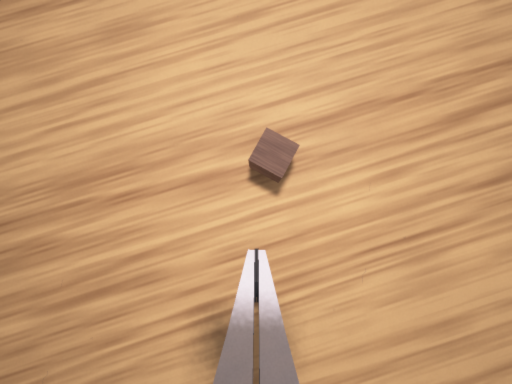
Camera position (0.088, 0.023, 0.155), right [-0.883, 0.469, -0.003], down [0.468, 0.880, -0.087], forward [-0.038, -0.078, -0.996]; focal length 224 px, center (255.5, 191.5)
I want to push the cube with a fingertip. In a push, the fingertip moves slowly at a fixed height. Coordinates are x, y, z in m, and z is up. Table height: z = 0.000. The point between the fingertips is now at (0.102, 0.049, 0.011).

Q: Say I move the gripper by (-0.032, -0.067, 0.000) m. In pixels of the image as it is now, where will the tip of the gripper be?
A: (251, 142)

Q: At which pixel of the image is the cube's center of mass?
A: (272, 157)

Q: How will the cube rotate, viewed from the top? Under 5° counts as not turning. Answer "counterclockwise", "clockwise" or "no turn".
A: clockwise

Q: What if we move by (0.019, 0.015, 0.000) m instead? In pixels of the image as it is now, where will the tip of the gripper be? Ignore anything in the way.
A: (240, 293)
